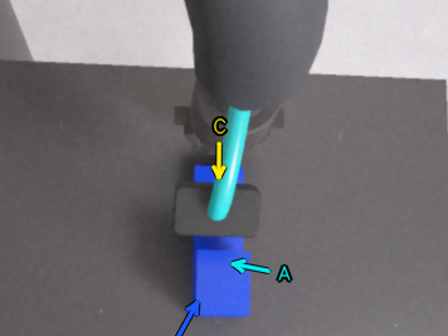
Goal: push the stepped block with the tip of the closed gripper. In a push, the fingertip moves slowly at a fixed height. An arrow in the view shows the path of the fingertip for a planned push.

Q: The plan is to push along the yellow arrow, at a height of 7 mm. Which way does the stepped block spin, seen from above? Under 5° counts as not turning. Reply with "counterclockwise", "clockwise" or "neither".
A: neither
